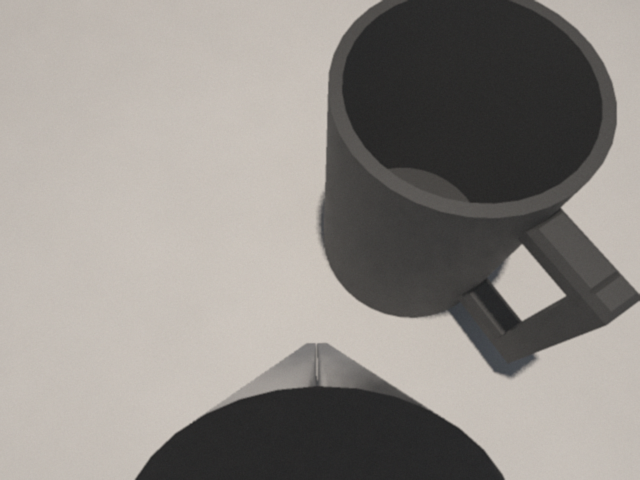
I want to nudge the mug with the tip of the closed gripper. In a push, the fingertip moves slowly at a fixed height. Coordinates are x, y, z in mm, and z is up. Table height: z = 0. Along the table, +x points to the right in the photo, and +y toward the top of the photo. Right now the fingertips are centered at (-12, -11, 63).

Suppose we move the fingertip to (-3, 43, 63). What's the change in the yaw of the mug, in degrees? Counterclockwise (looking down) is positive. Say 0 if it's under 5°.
-17

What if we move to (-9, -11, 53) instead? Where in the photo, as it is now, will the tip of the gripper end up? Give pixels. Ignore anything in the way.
(329, 358)

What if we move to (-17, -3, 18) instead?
(304, 352)

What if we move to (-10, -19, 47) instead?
(326, 391)

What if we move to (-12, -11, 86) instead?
(316, 337)
